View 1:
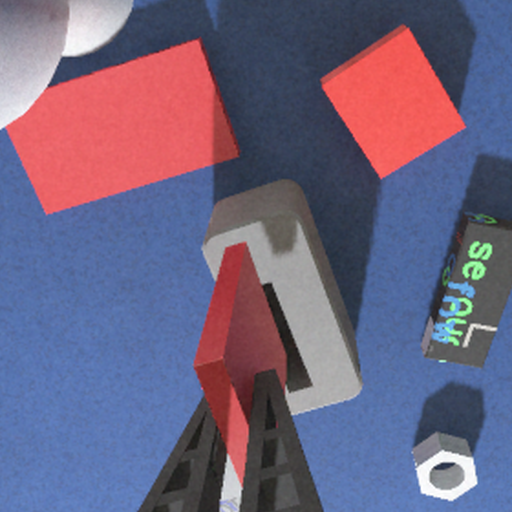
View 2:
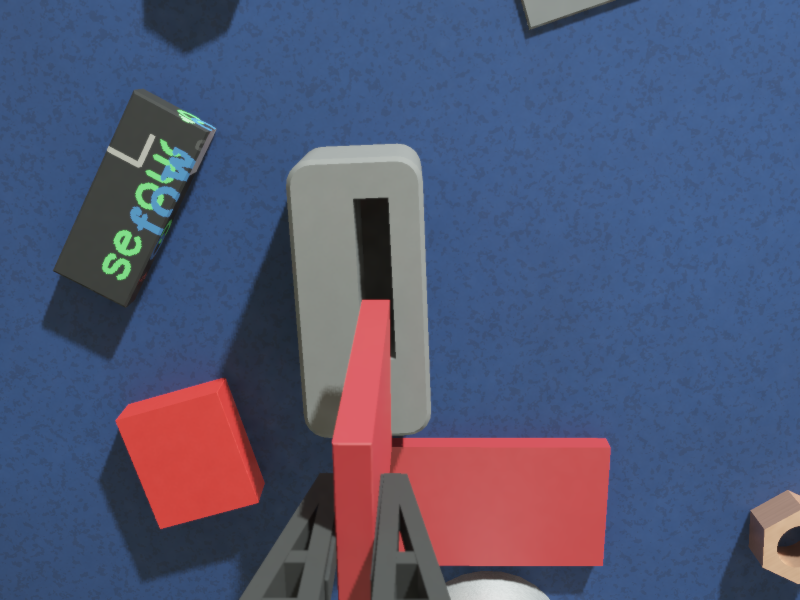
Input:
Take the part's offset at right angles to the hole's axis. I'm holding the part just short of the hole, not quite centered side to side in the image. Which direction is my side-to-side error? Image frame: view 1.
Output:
Leftward.
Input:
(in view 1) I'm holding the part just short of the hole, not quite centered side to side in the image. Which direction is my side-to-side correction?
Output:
Rightward.
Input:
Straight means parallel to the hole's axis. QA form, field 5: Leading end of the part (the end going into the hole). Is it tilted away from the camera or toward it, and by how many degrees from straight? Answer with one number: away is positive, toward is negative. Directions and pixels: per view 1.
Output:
4°
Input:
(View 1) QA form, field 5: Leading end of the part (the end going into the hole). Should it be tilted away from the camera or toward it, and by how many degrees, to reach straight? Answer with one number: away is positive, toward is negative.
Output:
-4°
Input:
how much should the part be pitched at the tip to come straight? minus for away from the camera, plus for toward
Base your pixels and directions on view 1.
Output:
+4°
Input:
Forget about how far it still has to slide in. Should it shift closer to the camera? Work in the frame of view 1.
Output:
No
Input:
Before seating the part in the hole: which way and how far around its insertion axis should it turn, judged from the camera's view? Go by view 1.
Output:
counterclockwise 2°
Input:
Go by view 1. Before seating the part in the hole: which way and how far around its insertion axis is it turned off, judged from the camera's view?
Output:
clockwise 2°
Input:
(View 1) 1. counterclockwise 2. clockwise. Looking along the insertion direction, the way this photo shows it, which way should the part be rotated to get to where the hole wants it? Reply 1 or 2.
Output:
1
